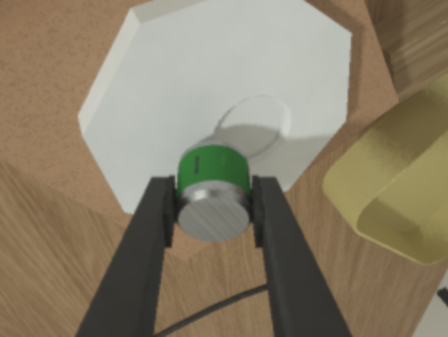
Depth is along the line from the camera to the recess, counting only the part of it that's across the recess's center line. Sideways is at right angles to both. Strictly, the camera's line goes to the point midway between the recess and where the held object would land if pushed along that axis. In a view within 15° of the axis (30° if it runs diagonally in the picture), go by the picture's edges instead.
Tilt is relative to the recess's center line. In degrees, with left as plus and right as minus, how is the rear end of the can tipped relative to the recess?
+19°
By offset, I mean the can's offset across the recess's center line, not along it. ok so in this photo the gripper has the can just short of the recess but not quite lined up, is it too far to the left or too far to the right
too far to the left
